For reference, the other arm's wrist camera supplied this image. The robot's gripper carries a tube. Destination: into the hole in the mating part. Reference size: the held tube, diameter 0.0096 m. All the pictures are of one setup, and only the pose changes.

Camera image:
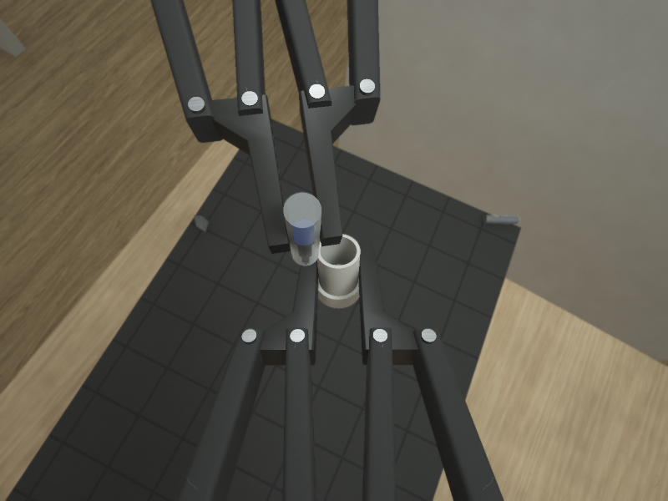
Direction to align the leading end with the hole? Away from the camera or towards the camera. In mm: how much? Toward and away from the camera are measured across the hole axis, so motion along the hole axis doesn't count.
Away, 1.9 mm

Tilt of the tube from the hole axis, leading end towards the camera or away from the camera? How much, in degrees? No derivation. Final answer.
Away, 22 degrees

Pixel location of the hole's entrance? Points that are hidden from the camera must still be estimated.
(338, 250)

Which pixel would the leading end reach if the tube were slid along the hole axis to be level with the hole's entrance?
(305, 256)

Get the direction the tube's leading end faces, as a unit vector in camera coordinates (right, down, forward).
[-0.06, 0.27, 0.96]

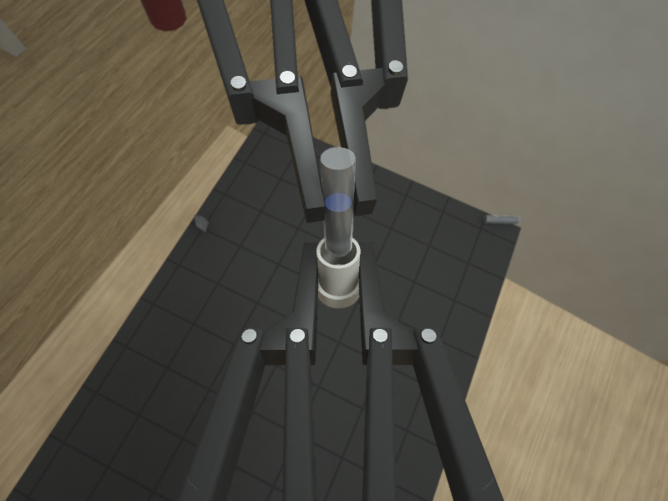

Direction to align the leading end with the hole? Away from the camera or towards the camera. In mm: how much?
0.0 mm

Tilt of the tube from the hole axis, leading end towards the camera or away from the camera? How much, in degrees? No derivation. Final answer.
0 degrees

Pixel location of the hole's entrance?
(338, 250)

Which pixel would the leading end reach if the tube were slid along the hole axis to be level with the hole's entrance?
(338, 250)

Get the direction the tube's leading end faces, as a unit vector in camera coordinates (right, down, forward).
[0.01, 0.60, 0.80]

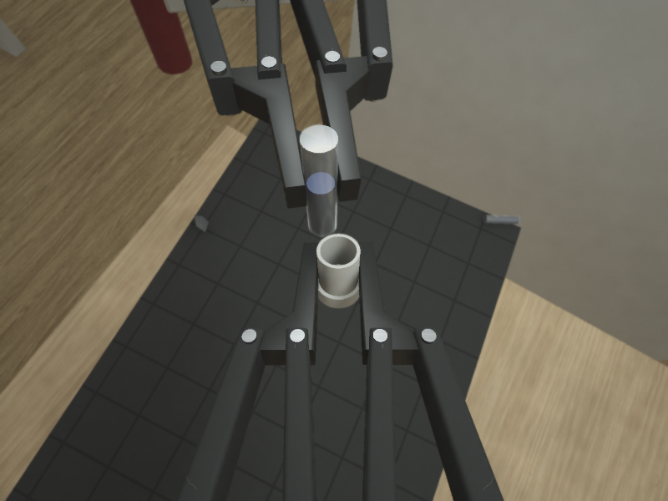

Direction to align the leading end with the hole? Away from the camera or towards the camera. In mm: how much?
Towards, 1.8 mm

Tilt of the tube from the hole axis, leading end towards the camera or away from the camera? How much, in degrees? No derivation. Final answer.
Away, 8 degrees

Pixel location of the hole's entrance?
(338, 250)

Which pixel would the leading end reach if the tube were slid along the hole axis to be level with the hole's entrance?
(323, 247)

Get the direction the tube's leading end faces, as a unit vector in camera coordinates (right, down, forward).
[0.00, 0.49, 0.87]

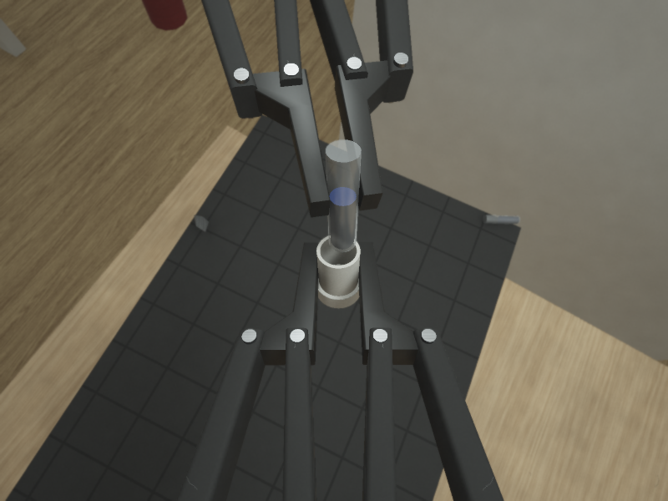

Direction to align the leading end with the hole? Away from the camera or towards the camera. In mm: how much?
Towards, 0.2 mm

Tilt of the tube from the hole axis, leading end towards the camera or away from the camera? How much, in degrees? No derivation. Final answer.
0 degrees

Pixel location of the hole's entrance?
(338, 250)

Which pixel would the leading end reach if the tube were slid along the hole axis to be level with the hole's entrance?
(342, 250)

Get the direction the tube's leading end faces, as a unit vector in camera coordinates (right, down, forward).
[0.01, 0.60, 0.80]

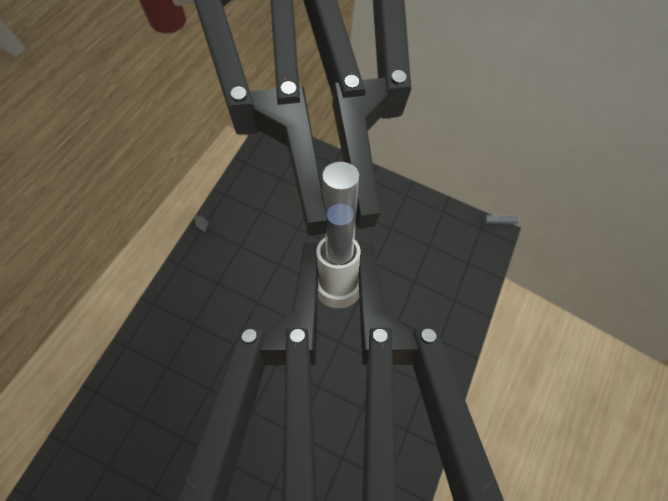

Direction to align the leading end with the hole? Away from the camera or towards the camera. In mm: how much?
Away, 2.5 mm

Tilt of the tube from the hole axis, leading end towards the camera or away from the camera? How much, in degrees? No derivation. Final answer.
Away, 6 degrees

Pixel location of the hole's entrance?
(338, 250)

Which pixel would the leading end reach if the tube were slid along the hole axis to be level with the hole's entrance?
(339, 256)

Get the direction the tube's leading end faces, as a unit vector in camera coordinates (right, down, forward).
[0.00, 0.52, 0.85]

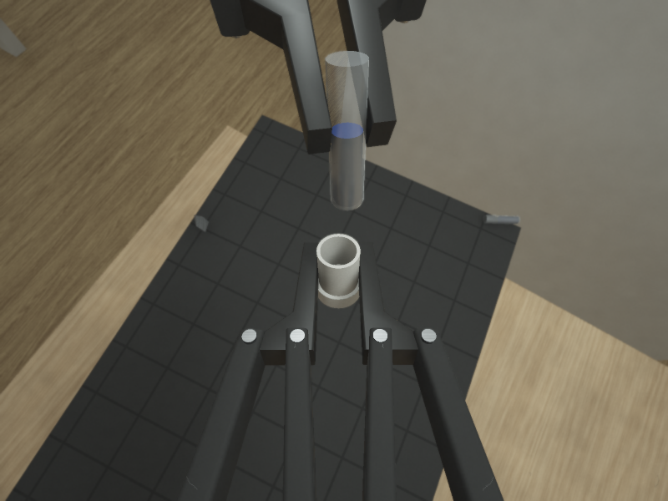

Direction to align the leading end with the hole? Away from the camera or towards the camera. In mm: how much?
Away, 3.7 mm

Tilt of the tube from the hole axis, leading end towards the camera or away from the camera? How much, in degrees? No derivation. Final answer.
Towards, 7 degrees

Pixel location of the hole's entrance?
(338, 250)

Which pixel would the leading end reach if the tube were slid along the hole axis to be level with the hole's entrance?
(345, 258)

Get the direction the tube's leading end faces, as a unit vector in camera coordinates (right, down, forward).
[0.02, 0.69, 0.72]

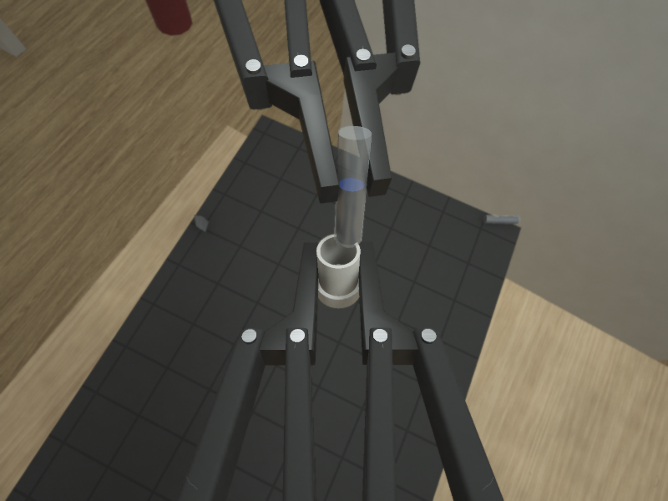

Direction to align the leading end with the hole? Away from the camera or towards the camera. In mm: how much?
Towards, 1.5 mm

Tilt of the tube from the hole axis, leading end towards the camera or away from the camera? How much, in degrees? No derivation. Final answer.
Towards, 12 degrees

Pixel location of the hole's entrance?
(338, 250)

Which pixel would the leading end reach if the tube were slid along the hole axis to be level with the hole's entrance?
(347, 247)

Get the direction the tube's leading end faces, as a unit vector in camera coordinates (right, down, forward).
[-0.03, 0.75, 0.66]

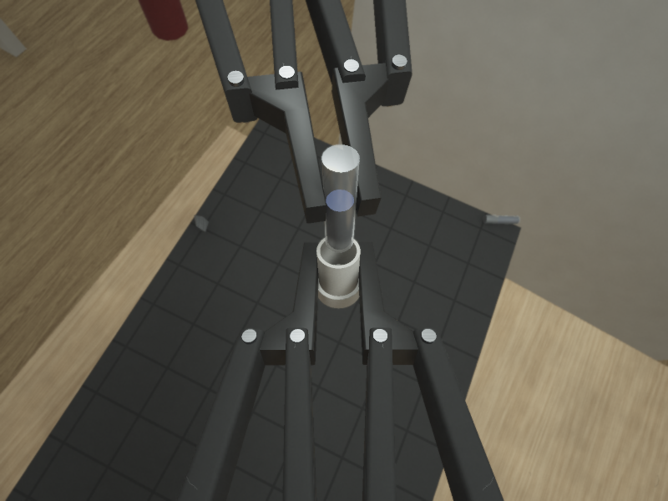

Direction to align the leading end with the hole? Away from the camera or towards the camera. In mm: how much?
Away, 1.5 mm

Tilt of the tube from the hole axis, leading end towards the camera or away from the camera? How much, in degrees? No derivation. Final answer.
Away, 6 degrees

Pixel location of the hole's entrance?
(338, 250)

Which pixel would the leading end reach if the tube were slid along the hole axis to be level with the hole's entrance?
(339, 253)

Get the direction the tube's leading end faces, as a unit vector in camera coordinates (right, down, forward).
[0.00, 0.51, 0.86]
